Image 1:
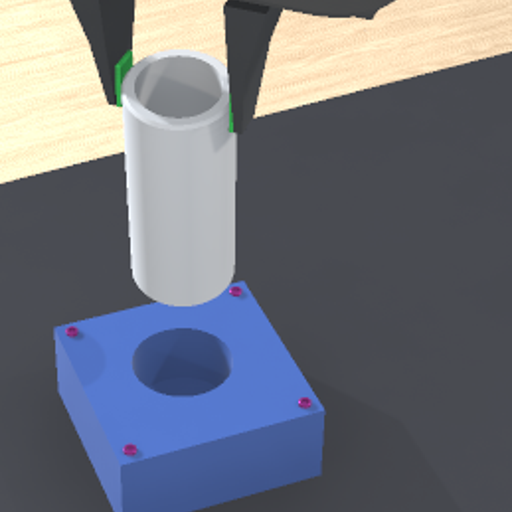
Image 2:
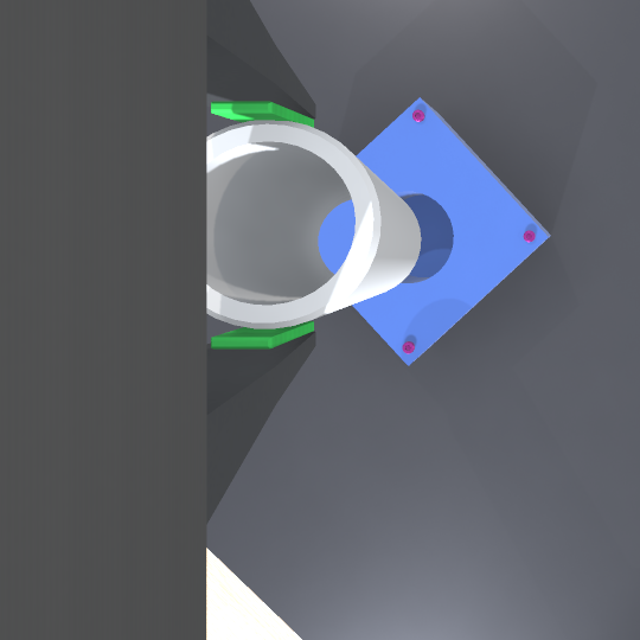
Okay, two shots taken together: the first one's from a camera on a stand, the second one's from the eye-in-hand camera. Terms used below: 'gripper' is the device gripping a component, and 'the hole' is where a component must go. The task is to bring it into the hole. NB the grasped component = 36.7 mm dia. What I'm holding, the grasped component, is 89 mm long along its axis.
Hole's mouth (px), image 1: [182, 361]
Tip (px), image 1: [183, 266]
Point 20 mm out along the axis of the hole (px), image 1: [182, 321]
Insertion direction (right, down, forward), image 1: [0.00, 0.77, 0.63]
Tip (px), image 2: [363, 240]
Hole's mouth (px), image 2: [407, 237]
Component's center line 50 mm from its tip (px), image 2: [325, 233]
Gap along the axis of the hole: 45 mm
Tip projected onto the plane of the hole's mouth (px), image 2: [404, 237]
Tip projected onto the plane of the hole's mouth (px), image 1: [183, 359]

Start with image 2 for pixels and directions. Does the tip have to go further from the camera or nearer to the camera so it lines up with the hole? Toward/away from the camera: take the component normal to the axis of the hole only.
Nearer

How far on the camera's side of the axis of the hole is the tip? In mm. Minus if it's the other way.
-1

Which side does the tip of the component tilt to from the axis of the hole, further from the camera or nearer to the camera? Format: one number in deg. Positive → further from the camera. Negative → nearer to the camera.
11

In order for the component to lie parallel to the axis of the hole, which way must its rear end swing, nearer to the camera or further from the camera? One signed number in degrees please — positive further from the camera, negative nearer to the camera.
11

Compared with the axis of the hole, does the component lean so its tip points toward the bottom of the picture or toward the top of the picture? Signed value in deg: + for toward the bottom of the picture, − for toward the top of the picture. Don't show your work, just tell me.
3

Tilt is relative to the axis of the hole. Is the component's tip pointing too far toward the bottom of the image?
Yes
